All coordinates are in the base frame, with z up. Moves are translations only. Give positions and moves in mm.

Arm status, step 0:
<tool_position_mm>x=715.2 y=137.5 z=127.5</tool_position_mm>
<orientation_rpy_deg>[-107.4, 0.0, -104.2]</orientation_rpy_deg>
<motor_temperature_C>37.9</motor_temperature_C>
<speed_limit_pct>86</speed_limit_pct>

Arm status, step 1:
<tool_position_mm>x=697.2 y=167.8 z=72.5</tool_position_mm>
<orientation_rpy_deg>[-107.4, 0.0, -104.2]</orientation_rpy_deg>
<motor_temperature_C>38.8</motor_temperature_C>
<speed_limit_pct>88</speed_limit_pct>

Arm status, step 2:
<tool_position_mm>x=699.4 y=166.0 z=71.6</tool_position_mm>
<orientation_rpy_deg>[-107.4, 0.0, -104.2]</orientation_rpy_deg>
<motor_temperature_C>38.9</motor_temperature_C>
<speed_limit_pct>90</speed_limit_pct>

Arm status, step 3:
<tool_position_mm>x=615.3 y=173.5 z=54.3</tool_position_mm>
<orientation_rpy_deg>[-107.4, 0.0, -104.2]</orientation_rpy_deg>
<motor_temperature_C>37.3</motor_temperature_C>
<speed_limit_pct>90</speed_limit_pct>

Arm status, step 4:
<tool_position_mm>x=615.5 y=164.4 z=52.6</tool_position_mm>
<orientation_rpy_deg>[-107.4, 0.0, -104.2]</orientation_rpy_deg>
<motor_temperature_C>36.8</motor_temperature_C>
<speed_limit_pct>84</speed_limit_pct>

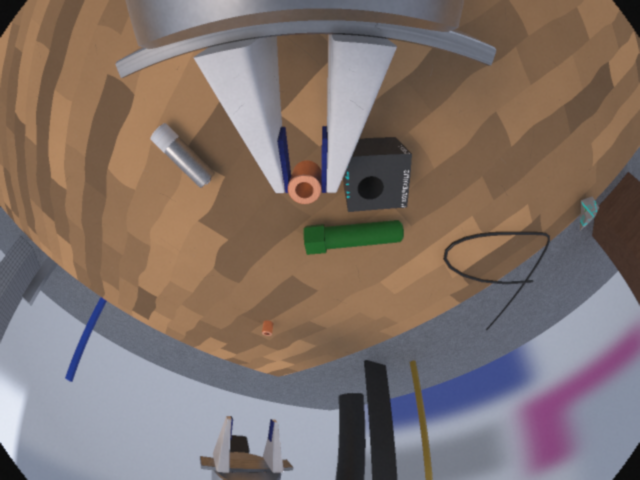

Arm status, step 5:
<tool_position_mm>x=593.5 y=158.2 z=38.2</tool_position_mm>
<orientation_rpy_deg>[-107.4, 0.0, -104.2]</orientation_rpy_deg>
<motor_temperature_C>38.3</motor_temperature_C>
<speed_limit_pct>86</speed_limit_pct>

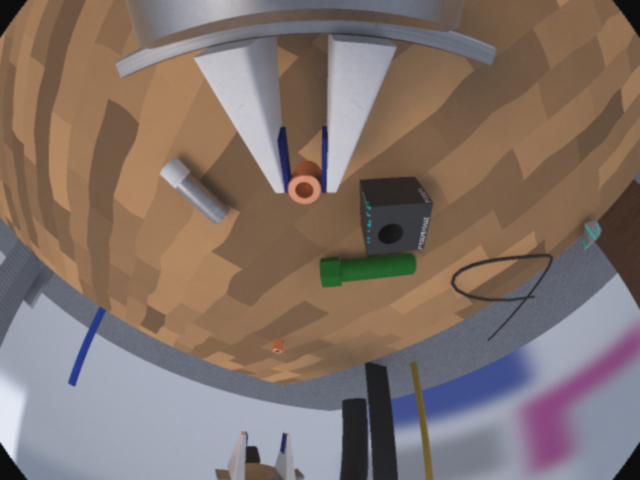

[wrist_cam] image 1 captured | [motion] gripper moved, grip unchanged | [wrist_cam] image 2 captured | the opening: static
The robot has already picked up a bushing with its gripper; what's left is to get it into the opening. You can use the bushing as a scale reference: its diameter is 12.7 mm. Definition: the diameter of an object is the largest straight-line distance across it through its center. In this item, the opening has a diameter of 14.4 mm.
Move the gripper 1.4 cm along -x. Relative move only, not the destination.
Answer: x=-14.0 y=0.0 z=0.0
